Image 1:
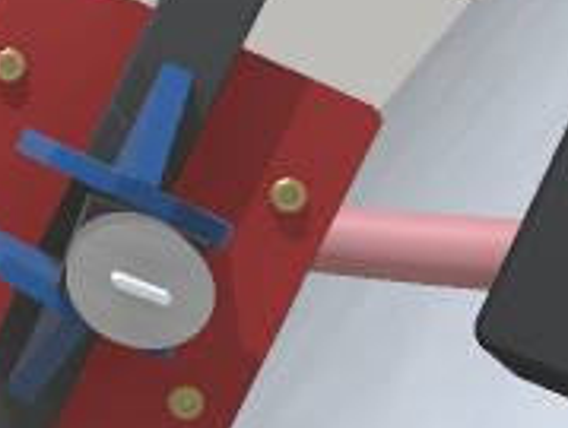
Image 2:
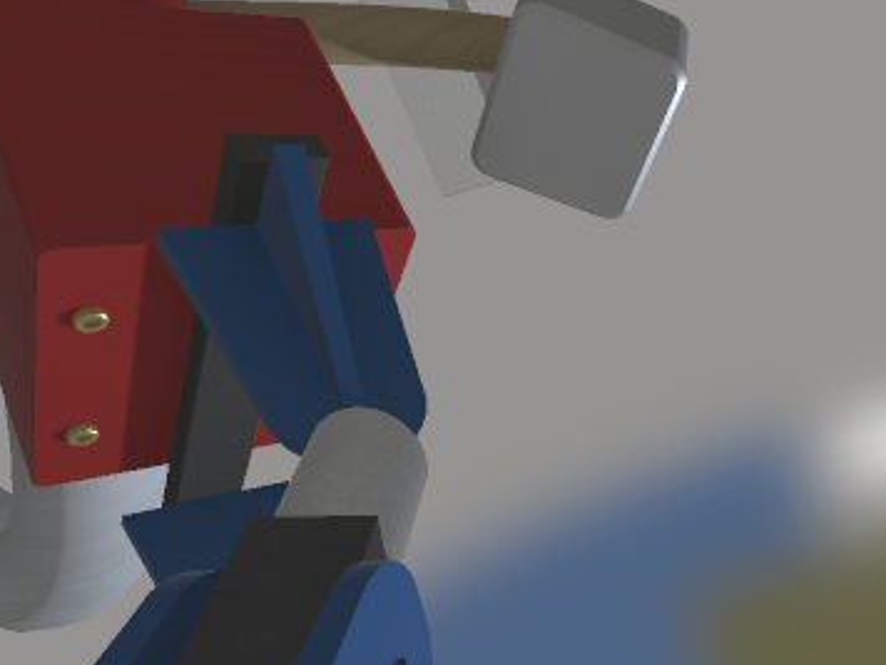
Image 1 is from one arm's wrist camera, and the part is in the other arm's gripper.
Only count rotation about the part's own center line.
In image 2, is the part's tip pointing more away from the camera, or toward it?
away
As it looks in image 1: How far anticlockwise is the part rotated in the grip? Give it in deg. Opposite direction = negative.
+5
